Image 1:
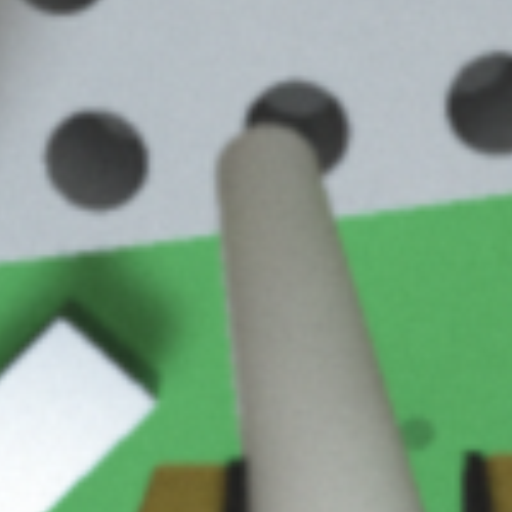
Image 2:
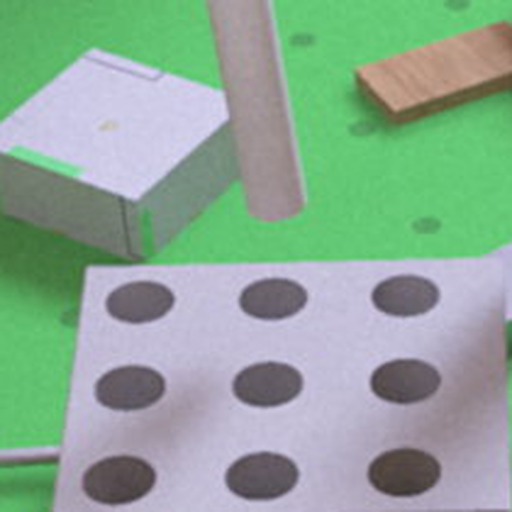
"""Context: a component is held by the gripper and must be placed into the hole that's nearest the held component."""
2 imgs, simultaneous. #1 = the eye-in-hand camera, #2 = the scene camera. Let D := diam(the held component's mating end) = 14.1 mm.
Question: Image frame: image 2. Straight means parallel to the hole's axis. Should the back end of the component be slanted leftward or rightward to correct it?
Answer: It should be slanted rightward.
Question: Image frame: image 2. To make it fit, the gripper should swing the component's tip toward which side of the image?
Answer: Left
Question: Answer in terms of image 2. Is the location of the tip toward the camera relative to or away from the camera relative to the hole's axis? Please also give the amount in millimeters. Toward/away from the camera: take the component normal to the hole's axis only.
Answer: 3 mm toward
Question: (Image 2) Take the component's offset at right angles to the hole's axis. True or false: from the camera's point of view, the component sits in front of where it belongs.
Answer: True
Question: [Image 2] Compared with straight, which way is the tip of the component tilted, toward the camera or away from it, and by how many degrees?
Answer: Toward the camera, 6.6°
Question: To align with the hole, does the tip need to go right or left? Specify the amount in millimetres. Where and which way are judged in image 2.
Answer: 3 mm left
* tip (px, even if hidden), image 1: (266,172)
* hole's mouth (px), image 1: (296,132)
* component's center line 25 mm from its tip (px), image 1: (281,249)
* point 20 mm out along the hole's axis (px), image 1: (294,167)
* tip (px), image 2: (277,207)
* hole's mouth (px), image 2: (273,298)
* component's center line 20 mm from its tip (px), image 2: (263,131)
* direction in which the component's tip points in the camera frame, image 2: [0.08, 0.77, 0.64]
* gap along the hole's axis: 29 mm
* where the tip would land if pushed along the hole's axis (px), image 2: (287,304)
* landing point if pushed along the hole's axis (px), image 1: (272,122)
